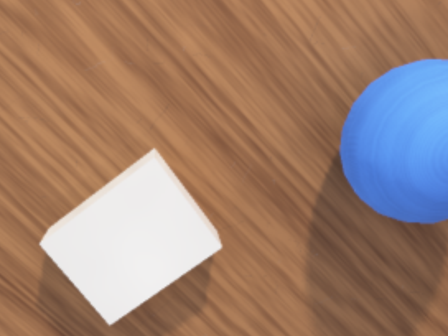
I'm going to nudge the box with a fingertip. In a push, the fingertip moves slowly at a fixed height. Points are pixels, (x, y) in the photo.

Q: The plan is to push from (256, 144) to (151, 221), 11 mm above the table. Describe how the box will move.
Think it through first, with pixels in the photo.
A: In the photo, it goes mostly left.
The center of mass is at (132, 237).
The push's line passes through the center of mass.
Pushing left, through the center of mass, slides it with almost no turn.
Answer: It slides along with almost no turn.
